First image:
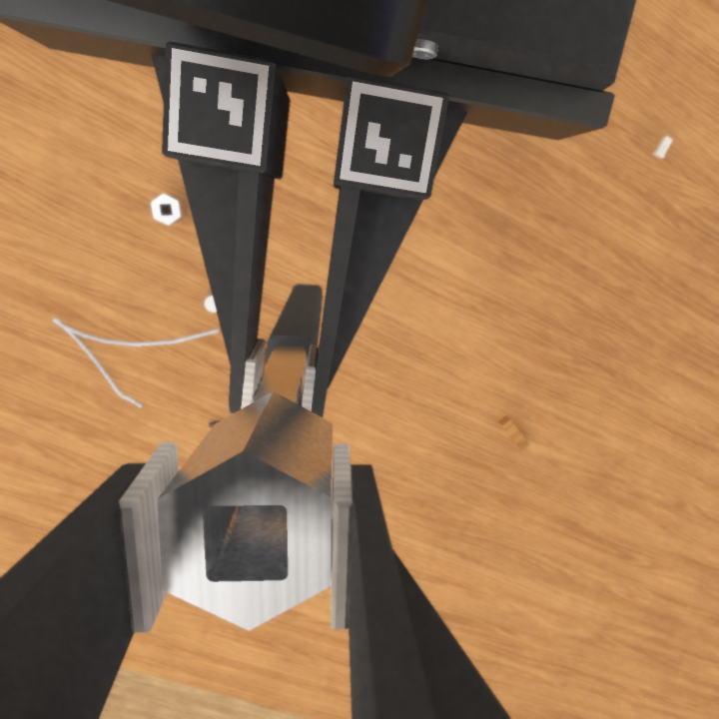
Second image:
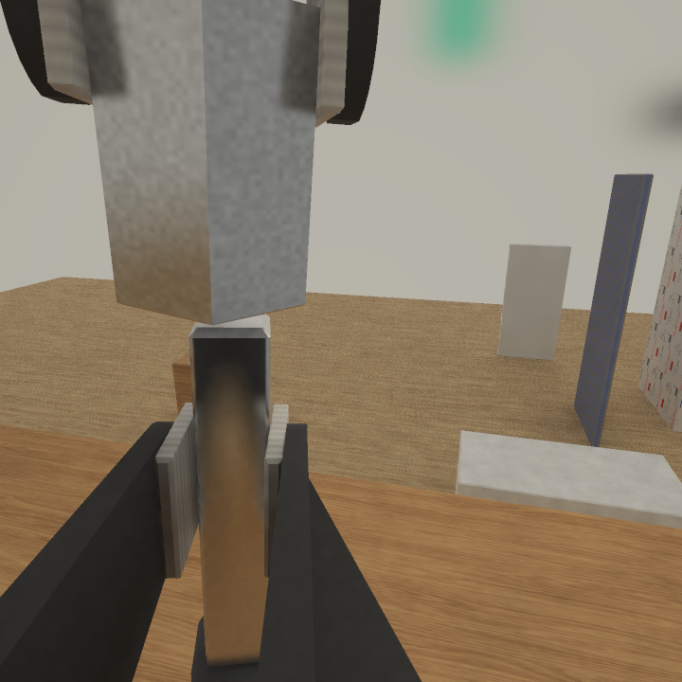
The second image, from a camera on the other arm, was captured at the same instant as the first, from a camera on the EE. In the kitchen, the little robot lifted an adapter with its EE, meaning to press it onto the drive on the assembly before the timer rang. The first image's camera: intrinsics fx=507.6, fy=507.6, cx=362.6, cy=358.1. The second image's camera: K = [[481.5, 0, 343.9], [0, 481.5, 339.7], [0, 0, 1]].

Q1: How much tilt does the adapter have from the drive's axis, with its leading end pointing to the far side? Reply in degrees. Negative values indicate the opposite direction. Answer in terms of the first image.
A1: +6

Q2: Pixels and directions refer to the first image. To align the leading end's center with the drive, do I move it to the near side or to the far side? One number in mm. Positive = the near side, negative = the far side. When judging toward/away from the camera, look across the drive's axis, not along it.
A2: -0.6

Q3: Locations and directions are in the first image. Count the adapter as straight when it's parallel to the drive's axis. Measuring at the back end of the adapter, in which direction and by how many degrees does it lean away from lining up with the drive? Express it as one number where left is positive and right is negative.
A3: +2°

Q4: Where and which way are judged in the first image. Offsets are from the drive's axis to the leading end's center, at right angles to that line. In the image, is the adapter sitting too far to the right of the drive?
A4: Yes

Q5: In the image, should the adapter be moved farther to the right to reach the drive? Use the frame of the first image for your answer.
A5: No

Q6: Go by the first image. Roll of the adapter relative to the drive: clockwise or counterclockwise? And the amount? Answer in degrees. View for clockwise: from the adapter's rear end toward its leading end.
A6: 3 deg counterclockwise
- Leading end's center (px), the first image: (275, 455)
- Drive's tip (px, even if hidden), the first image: (267, 446)
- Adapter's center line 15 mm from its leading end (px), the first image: (262, 492)
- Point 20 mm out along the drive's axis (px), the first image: (251, 507)
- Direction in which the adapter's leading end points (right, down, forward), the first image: [-0.05, -0.18, 0.98]
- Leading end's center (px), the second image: (216, 288)
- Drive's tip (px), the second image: (232, 318)
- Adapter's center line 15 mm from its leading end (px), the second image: (213, 158)
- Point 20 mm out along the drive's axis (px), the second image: (228, 148)
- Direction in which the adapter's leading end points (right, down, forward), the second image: [-0.09, 0.90, 0.42]
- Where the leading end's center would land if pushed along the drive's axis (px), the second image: (217, 318)
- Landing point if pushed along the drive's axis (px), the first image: (277, 445)
